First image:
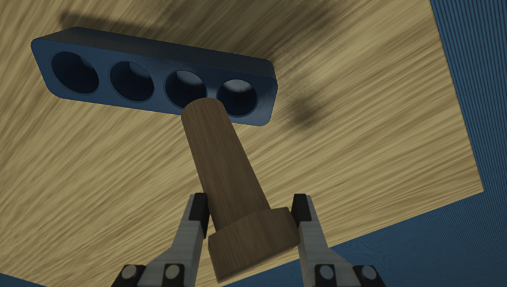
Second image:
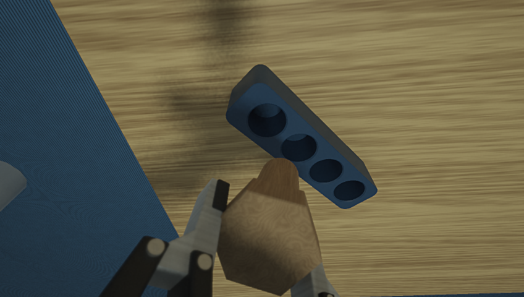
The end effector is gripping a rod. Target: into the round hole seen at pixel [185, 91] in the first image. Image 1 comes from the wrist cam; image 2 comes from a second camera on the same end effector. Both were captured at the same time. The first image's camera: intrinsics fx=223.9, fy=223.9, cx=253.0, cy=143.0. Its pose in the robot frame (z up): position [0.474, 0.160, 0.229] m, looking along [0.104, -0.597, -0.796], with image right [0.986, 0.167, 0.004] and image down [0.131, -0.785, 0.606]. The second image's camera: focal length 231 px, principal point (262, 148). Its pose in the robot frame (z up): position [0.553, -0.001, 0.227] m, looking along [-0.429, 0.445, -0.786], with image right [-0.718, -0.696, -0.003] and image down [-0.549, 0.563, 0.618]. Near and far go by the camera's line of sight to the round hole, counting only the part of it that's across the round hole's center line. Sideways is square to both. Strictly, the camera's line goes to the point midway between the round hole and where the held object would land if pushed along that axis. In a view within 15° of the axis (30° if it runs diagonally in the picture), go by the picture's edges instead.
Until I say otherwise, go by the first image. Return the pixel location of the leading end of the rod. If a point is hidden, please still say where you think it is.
(203, 114)
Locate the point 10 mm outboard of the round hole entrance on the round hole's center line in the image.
(182, 96)
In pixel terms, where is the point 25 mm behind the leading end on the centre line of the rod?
(214, 143)
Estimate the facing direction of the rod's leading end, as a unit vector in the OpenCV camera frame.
[-0.38, -0.78, 0.50]
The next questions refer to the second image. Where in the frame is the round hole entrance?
(299, 149)
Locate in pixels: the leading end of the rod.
(279, 176)
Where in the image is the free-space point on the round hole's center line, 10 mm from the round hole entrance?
(300, 156)
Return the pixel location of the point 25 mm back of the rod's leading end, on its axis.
(277, 186)
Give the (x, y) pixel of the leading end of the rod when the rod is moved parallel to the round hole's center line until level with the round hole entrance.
(276, 141)
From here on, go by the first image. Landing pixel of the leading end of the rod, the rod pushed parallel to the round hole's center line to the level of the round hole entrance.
(213, 86)
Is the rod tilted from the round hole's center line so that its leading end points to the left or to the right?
Left
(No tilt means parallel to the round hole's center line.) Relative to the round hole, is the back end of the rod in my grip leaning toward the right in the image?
Yes
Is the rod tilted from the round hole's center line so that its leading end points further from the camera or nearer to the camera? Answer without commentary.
Nearer
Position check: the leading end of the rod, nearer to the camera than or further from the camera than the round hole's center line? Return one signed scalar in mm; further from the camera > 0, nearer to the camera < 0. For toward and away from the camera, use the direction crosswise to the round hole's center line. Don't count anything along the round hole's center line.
-15.5
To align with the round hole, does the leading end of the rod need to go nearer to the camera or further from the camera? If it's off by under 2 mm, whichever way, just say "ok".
Further
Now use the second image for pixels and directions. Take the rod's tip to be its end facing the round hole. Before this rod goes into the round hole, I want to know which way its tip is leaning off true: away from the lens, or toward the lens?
Away from the lens
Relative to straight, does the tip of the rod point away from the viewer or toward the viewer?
away
